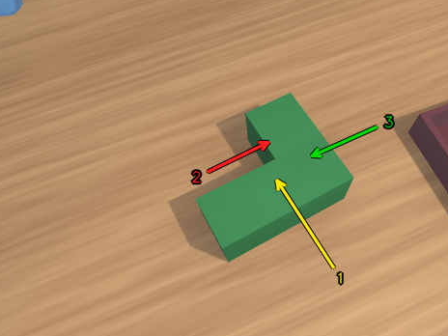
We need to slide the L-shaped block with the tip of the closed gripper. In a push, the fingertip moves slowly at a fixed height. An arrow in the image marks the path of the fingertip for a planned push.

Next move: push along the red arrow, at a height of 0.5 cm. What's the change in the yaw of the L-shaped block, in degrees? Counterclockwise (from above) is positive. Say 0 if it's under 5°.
-28
